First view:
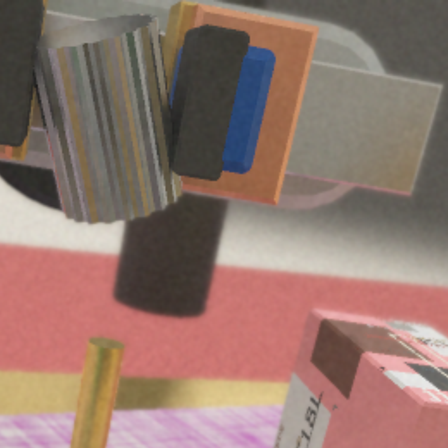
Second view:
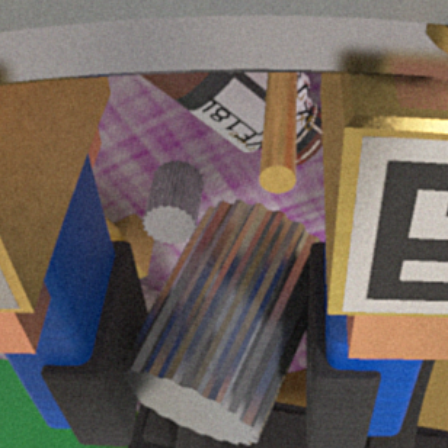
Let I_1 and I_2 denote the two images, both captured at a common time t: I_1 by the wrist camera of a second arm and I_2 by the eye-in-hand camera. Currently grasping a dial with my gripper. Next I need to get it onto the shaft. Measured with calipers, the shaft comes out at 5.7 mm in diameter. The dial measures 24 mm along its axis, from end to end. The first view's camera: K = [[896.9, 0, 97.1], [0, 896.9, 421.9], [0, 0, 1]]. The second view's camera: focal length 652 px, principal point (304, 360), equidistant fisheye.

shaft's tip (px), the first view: (106, 342)
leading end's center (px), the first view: (122, 200)
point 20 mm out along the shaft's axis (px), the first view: (130, 208)
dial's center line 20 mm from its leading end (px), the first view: (96, 59)
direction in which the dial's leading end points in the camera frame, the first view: [0.19, 0.83, 0.53]
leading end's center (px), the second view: (266, 246)
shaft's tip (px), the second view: (277, 179)
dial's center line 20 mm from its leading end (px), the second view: (199, 381)
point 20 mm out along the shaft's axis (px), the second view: (273, 275)
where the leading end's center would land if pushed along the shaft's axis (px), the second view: (271, 150)
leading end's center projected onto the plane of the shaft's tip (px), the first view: (99, 331)
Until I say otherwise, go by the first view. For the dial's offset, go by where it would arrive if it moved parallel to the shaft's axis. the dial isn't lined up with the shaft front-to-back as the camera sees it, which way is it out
back, away from the camera
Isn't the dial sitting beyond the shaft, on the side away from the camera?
Yes
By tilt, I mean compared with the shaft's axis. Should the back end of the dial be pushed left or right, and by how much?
Right, 19.9°
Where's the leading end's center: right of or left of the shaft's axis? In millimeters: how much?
left, 1.4 mm
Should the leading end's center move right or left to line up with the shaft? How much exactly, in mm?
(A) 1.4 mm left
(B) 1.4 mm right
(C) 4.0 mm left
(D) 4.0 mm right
B
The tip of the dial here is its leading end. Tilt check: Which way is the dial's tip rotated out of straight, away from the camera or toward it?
The tip is rotated 12.9° away from the camera.
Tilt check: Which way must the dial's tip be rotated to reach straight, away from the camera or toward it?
The tip must be rotated 12.9° toward the camera.
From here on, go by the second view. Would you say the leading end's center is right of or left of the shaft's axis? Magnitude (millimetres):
left, 1.1 mm
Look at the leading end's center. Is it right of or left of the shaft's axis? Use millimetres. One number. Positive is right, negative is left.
-1.1
